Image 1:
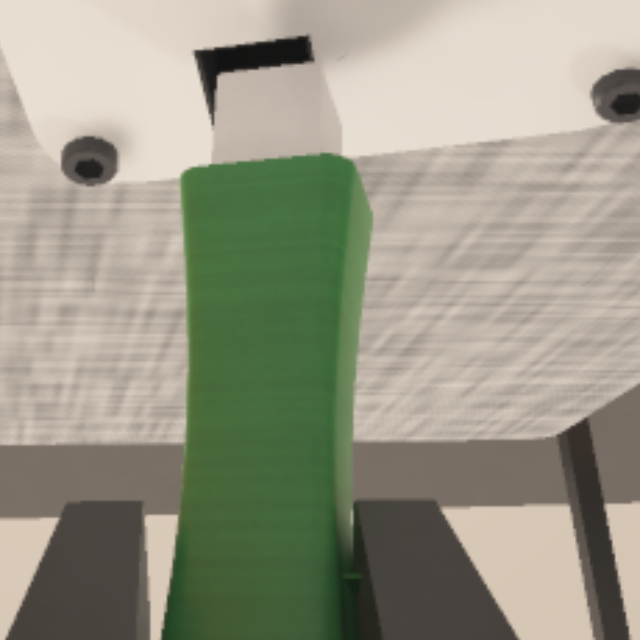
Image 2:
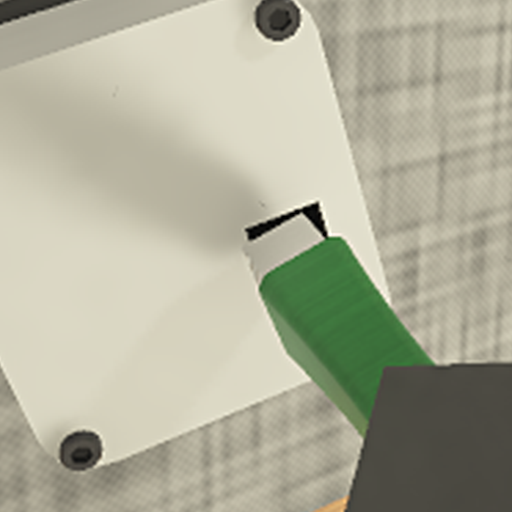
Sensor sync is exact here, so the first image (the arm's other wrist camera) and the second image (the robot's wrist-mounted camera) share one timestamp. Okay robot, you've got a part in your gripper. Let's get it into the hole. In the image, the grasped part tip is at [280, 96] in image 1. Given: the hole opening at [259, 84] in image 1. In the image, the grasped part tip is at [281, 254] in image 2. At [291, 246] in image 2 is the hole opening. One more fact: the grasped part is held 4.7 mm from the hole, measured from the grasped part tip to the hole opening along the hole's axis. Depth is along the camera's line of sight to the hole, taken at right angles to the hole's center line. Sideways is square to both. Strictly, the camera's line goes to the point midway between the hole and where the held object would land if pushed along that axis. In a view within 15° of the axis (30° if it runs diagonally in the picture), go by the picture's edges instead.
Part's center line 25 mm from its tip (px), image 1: [273, 308]
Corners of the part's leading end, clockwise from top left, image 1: [220, 73], [318, 61], [338, 119], [245, 129]
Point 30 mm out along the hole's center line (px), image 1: [270, 307]
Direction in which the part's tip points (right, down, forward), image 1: [0.11, -0.79, 0.61]
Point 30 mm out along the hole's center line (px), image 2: [348, 352]
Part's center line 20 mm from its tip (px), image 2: [338, 325]
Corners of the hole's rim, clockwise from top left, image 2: [248, 230], [316, 204], [333, 262], [268, 288]
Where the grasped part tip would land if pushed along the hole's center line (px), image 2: [274, 240]
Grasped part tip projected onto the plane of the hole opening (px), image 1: [278, 66]
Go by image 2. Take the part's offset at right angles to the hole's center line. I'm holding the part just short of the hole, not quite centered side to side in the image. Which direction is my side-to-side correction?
Rightward.
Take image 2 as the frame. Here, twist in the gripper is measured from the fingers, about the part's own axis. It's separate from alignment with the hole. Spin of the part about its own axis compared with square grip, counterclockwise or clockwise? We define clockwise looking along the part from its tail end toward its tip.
Counterclockwise
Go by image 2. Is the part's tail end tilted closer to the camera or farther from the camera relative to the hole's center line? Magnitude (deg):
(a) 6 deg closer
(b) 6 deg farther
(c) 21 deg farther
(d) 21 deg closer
b
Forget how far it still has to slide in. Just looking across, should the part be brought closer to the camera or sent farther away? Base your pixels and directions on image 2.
farther away
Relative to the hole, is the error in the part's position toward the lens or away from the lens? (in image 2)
Toward the lens
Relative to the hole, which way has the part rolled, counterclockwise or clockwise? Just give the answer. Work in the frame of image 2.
Counterclockwise
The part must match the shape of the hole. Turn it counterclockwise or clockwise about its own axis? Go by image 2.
Clockwise
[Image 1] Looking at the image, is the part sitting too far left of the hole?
No
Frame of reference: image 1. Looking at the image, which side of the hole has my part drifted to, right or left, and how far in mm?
Right, 2.1 mm
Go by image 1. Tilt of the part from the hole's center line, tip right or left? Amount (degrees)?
4 deg right
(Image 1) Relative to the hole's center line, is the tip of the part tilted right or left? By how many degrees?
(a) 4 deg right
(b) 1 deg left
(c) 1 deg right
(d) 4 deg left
a
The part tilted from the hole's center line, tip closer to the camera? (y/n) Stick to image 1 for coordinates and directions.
Yes
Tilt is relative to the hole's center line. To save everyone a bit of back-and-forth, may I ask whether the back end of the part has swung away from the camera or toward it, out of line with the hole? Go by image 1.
Away
